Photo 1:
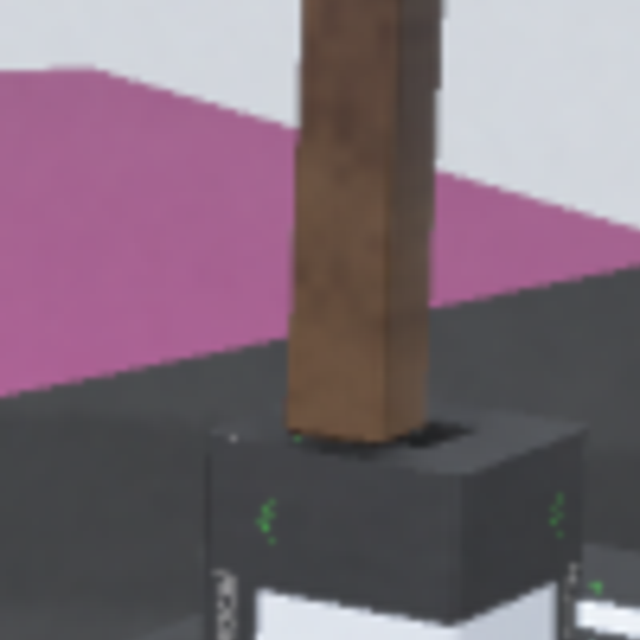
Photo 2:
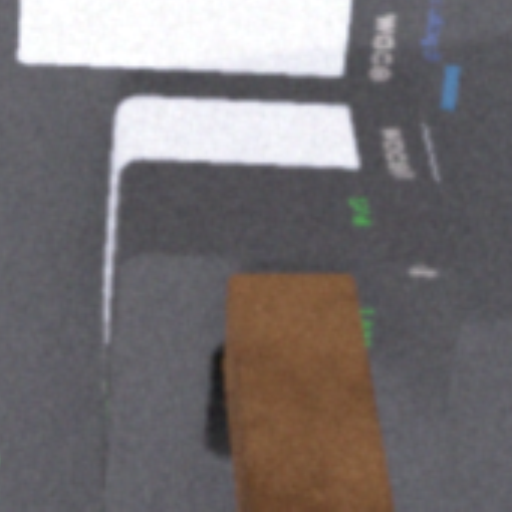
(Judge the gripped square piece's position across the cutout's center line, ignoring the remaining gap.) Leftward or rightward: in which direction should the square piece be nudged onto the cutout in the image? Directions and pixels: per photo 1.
Rightward

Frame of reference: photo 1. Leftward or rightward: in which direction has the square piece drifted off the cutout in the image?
Leftward

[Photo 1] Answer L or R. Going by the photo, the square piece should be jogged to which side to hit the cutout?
R

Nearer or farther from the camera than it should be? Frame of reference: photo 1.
nearer

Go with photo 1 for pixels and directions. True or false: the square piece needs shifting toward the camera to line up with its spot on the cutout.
False
